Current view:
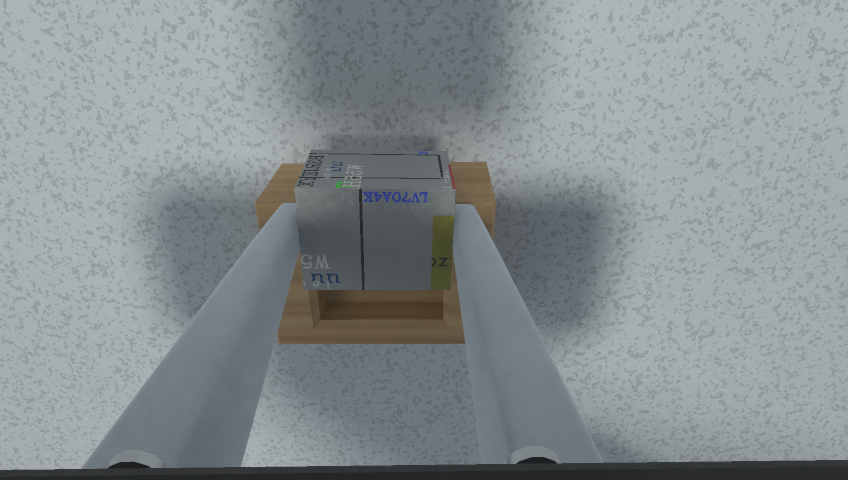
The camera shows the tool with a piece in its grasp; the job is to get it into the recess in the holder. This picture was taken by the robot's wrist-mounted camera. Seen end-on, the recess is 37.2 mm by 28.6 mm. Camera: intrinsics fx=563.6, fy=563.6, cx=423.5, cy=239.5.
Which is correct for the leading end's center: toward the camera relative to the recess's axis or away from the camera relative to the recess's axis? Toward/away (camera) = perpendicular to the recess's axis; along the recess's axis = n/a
Toward
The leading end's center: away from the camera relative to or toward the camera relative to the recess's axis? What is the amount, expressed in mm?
27 mm toward
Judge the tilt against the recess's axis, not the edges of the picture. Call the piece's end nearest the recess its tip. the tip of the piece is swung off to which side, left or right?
left
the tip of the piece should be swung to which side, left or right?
right
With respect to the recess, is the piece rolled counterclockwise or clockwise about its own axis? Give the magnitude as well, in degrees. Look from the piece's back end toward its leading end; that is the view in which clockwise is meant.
2° clockwise
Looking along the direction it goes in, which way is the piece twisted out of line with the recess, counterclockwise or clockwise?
It's twisted 2° clockwise out of line.
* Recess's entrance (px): [378, 283]
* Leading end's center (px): [380, 196]
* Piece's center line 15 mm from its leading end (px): [378, 221]
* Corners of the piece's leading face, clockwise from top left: [311, 149], [447, 150], [443, 240], [317, 239]
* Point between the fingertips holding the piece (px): [378, 212]
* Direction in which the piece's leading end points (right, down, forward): [-0.04, -0.47, 0.88]
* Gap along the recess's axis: 1 mm
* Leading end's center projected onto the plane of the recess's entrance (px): [380, 195]
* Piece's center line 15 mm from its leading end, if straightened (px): [375, 222]
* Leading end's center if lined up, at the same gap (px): [378, 284]
